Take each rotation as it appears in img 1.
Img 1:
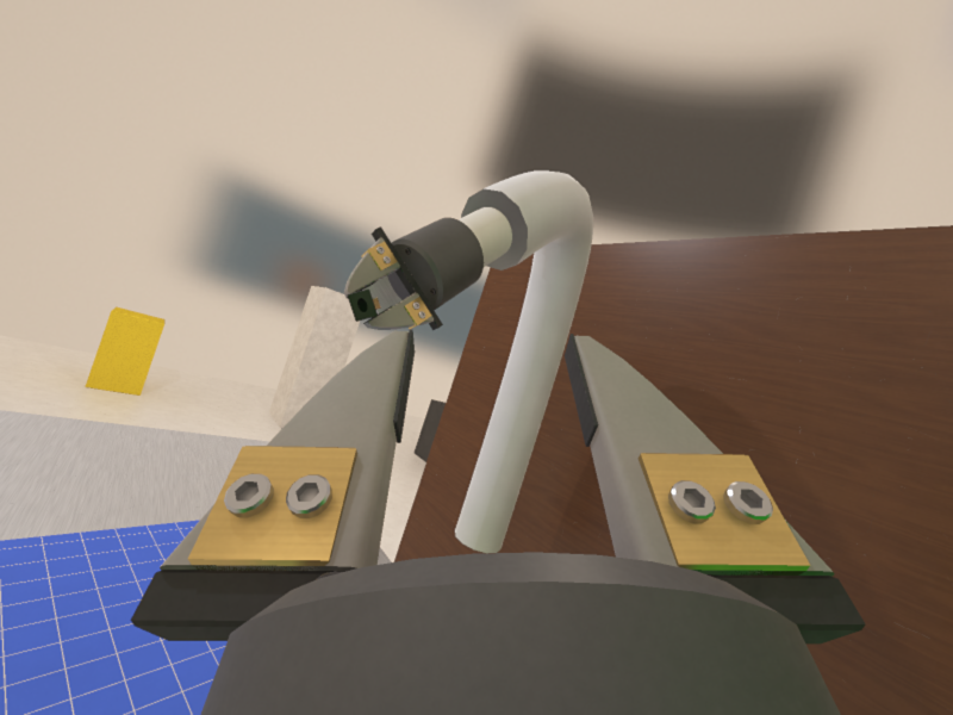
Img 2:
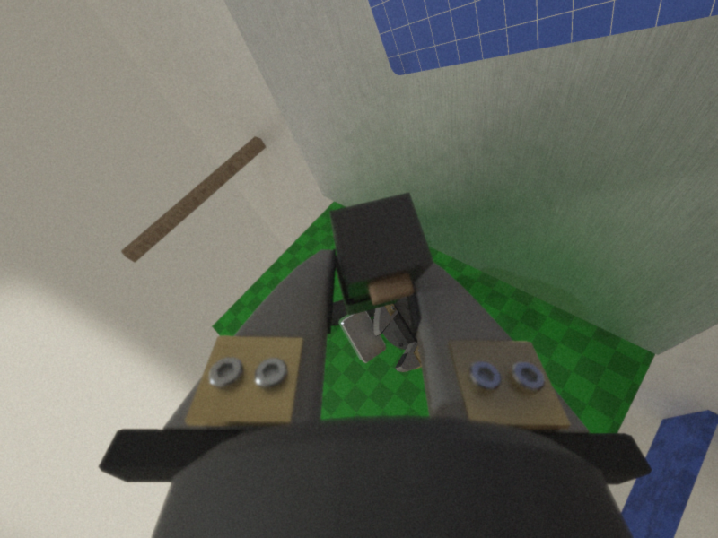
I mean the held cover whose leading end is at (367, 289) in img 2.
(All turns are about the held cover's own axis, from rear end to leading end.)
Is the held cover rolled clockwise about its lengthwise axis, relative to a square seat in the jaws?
yes
